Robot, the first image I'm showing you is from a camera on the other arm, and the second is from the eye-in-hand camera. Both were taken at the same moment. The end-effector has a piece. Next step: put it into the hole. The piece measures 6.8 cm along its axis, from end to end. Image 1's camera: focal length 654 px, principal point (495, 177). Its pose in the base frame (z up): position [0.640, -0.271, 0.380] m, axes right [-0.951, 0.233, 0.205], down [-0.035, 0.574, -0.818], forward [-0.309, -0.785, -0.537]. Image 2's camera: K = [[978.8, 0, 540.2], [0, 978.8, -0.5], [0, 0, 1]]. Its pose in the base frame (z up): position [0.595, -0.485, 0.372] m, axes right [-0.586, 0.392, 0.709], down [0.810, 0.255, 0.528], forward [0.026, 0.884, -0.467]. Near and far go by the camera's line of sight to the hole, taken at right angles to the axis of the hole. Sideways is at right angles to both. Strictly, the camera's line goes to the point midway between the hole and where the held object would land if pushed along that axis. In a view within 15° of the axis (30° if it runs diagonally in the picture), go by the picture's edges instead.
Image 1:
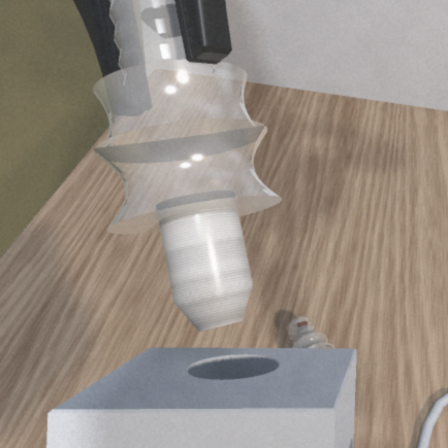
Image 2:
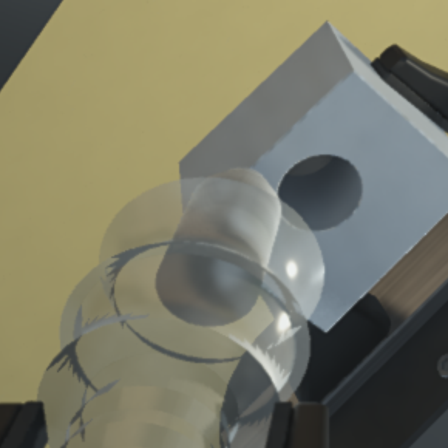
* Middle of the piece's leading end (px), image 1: (220, 326)
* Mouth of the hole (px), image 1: (234, 366)
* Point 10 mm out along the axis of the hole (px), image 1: (236, 306)
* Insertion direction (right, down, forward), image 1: [-0.04, 1.00, 0.00]
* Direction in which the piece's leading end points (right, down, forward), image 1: [0.24, 0.97, -0.11]
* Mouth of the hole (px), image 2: (320, 193)
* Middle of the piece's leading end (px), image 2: (243, 187)
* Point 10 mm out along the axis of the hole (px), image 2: (330, 223)
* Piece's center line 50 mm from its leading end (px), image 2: (152, 438)
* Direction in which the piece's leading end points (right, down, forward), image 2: [-0.08, -0.37, 0.93]
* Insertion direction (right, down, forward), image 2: [-0.36, -0.29, 0.89]
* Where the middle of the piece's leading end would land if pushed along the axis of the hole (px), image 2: (241, 176)
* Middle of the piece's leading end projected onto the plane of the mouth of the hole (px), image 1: (219, 347)
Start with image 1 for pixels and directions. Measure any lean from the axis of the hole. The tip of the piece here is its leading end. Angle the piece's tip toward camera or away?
away
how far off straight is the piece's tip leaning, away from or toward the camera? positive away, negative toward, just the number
-11.6°
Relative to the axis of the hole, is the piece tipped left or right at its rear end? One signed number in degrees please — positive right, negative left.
-12.3
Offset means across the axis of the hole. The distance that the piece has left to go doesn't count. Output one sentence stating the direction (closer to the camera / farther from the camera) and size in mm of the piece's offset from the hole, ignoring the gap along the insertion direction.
The piece is 13 mm farther from the camera.
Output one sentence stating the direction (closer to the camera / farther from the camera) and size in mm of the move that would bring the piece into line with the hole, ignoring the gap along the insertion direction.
Move it 13 mm closer to the camera.
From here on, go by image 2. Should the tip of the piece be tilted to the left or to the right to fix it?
The tip should be tilted to the left.
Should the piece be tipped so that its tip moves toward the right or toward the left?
Its tip should move toward the left.
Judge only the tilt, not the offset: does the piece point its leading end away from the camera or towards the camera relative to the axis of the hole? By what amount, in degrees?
Towards, 1.1°
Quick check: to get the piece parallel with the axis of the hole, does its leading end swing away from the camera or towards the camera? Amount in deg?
Away, 1.1°
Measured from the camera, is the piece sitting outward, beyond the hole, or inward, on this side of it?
Inward
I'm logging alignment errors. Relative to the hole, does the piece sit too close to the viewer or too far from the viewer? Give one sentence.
It sits too close to the viewer.
